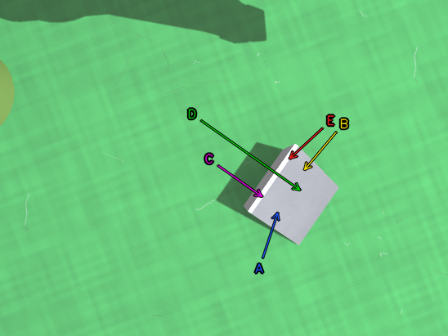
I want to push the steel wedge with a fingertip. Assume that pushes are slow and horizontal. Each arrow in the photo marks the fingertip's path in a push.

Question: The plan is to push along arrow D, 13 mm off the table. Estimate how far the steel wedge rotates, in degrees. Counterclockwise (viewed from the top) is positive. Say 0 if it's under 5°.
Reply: -47
